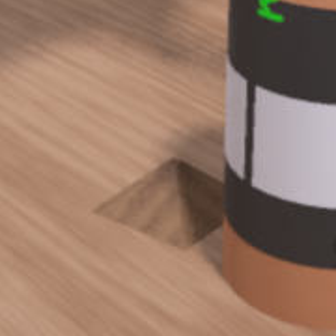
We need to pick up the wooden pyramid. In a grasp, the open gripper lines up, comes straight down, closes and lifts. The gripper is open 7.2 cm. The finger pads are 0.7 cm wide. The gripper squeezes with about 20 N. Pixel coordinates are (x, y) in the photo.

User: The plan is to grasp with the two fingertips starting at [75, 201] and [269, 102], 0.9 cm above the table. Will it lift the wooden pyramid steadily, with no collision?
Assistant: No.
